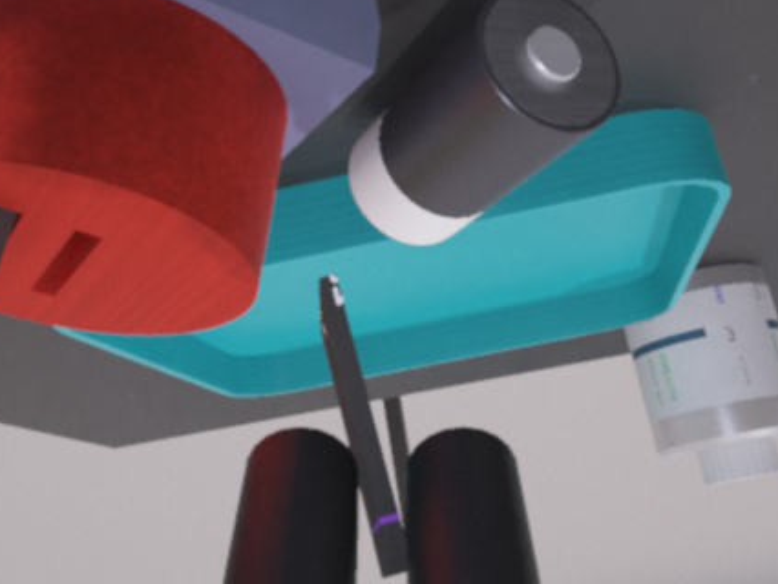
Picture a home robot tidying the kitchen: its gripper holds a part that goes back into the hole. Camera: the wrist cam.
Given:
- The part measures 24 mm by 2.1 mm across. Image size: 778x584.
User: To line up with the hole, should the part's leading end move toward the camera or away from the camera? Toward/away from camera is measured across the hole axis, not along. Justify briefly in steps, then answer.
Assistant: Leading end at (327, 303), hole at (64, 265)
Gap along the axis ≈ 5.2 mm
Pushed straight in, it lands at (332, 265)
Its miss has a component of 49.5 px toward the camera
Scale that way ≈ 2.97 px/mm
Offset = 49.5 / 2.97 = 16.7 mm
Answer: away

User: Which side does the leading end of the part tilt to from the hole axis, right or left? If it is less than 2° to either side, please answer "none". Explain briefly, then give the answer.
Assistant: Leading end at (327, 303)
30 mm back along its center line: (391, 556)
If it were straight, that would be at (292, 562)
The difference has a component of 99.2 px right
At about 8.9 px/mm, that's 99.2 / 8.9 = 11.1 mm
Its rear end leans asin(11.1 / 30) = 22° that way, so its leading end points left
Answer: left

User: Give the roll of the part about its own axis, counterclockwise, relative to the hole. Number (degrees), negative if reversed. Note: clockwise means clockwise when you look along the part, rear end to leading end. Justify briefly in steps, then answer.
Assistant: Across its leading end, its midline runs from (319, 306) to (335, 301)
Matched to the hole, that would run from (320, 304) to (334, 303)
So it's rolled about 28° counterclockwise
Answer: 28

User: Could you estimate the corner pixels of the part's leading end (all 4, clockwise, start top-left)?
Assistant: (318, 277), (336, 273), (335, 326), (319, 329)

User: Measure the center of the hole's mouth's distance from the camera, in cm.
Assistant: 14.1 cm

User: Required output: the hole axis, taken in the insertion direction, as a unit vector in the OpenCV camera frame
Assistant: [0.10, -0.85, 0.52]
